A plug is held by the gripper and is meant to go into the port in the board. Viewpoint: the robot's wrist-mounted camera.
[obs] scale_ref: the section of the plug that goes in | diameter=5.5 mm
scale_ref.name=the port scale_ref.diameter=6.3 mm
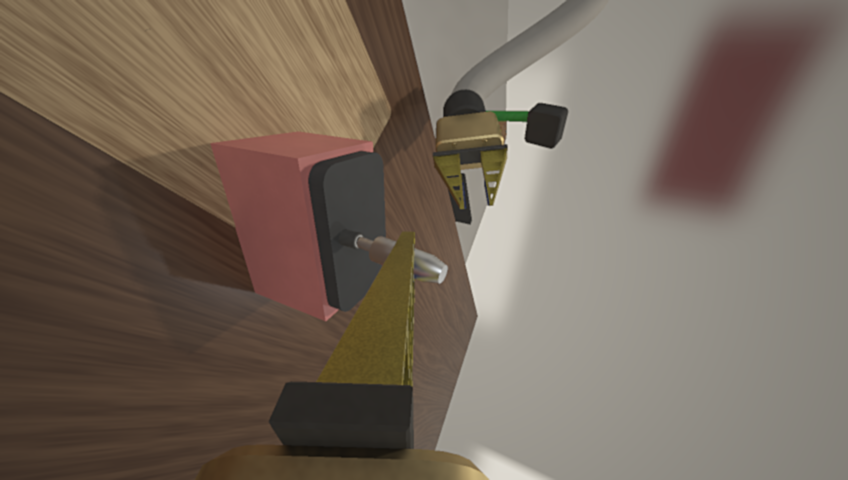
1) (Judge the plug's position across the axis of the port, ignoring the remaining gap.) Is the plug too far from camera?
No
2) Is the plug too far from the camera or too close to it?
Too close to the camera, by 45 mm.
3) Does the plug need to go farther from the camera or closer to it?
Farther from the camera, by 45 mm.
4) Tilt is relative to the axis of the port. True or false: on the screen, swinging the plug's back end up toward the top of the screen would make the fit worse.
False
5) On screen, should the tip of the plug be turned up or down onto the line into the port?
down
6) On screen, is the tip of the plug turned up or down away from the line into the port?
up
